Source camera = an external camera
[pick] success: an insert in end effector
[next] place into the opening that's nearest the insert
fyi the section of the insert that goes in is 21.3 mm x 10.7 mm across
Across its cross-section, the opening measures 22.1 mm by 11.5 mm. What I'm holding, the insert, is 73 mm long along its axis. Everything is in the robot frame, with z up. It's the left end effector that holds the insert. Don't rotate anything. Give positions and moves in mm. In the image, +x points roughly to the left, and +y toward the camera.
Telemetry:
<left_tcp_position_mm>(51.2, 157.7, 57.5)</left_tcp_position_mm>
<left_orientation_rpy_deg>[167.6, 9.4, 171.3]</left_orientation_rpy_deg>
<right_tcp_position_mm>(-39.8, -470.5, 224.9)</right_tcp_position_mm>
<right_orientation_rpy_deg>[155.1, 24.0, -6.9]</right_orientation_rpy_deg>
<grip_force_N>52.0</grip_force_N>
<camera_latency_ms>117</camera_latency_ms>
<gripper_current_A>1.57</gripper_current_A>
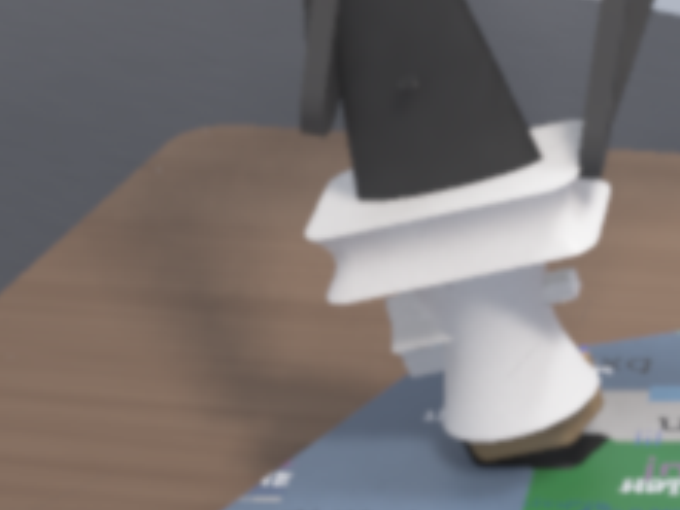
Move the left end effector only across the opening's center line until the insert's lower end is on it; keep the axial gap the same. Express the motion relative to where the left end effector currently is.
(0.2, -0.1, 0.0)

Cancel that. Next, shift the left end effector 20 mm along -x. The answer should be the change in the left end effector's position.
(-20.0, 0.0, 0.0)

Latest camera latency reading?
117 ms
